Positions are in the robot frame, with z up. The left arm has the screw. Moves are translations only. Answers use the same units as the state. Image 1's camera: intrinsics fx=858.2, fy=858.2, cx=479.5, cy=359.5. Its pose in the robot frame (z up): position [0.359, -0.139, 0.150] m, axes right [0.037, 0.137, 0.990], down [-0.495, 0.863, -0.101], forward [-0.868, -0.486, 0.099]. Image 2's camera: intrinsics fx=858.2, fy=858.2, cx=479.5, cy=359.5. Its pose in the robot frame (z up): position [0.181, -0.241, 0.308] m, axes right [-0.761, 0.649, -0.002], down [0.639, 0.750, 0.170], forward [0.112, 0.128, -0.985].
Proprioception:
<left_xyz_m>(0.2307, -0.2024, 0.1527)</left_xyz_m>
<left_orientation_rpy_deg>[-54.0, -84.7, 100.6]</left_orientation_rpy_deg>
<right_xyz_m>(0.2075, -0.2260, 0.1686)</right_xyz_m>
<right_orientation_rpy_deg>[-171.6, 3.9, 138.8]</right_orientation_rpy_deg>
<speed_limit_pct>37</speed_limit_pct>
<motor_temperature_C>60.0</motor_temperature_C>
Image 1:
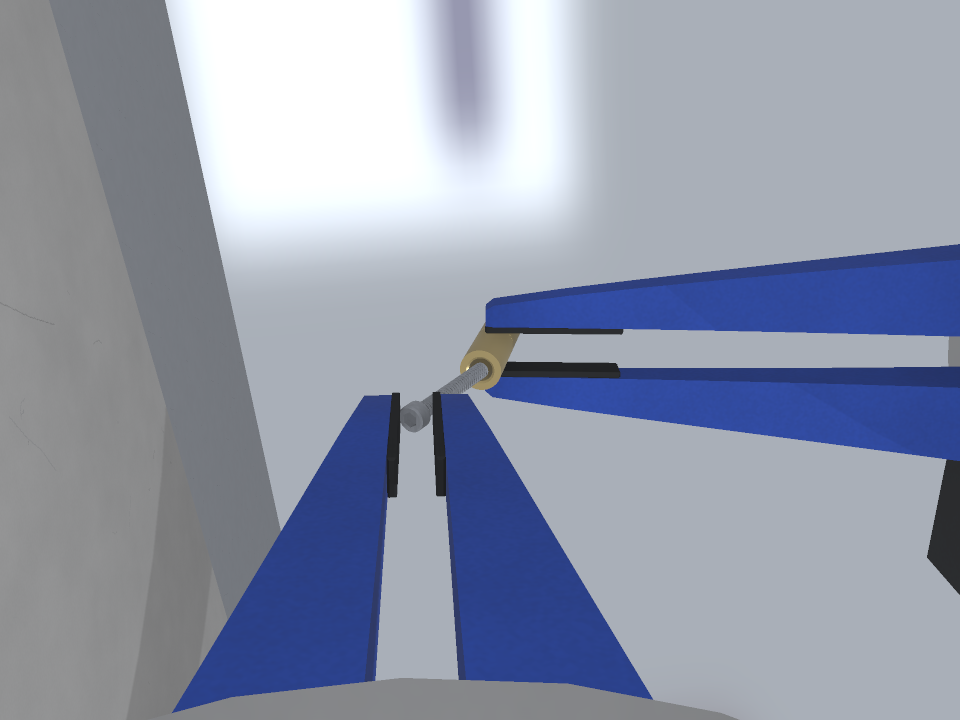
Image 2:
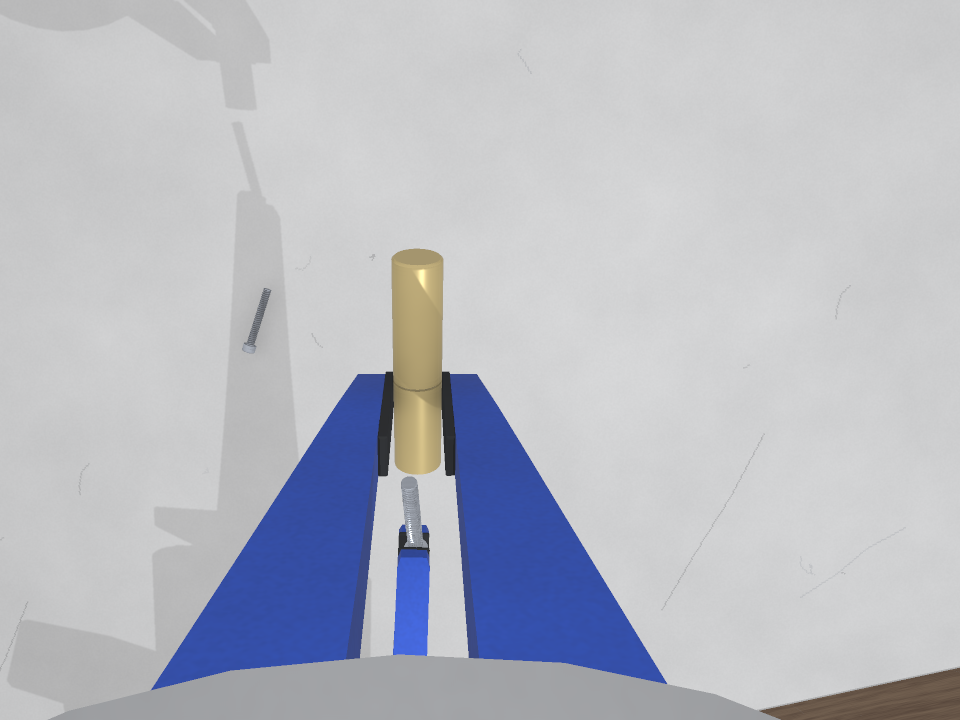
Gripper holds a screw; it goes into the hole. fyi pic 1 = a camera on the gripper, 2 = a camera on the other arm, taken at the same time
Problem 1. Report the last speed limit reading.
37%
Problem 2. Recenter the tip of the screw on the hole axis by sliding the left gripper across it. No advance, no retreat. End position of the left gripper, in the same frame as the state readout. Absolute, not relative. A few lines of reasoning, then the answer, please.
Now at (0.2307, -0.2024, 0.1527)
Move by (-0.0013, 0.0007, -0.0010)
x: 0.2307 - 0.0013 = 0.2294
y: -0.2024 + 0.0007 = -0.2017
z: 0.1527 - 0.0010 = 0.1517
=> (0.2294, -0.2017, 0.1517)
